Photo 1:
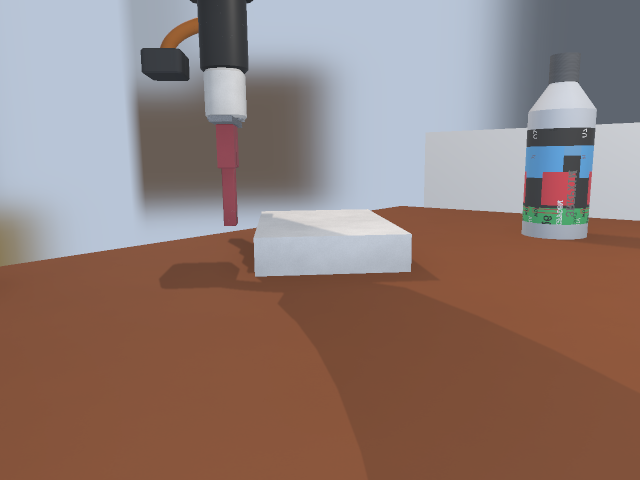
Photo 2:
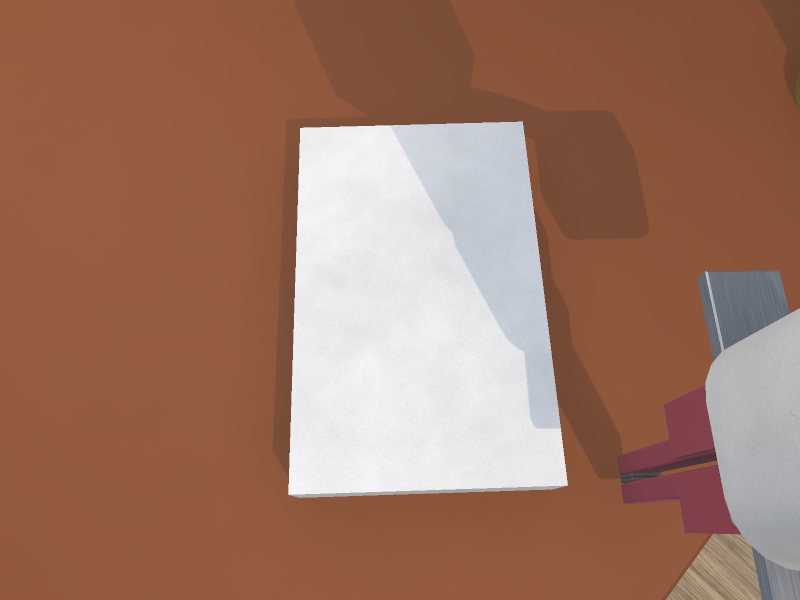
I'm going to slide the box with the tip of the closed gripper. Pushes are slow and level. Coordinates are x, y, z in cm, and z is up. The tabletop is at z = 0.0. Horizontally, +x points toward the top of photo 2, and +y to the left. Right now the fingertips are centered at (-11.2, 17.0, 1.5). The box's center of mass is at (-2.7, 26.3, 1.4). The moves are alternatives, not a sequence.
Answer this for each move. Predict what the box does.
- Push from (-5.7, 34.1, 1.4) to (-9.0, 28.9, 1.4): It slides, and turns counterclockwise by about 20° (seen from above).
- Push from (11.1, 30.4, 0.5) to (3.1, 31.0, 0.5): It slides, and turns counterclockwise by about 10° (seen from above).
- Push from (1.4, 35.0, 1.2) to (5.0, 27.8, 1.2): It slides, and turns clockwise by about 25° (seen from above).
